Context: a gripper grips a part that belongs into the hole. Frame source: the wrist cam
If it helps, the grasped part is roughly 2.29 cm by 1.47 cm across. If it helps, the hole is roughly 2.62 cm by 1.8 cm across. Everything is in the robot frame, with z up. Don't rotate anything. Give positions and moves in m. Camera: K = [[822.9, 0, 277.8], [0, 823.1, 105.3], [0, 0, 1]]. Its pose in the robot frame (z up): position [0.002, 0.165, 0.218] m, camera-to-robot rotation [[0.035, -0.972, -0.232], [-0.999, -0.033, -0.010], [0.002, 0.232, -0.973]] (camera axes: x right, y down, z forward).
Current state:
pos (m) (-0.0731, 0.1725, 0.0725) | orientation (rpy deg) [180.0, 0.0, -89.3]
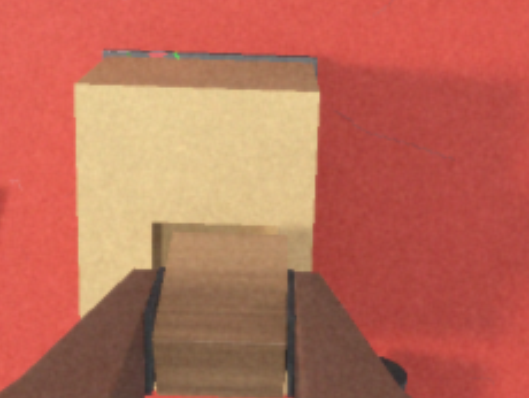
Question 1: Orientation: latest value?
[180.0, 0.0, -89.3]

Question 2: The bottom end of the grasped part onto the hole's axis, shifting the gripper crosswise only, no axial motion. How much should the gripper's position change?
(-0.0028, 0.0035, 0.0000)
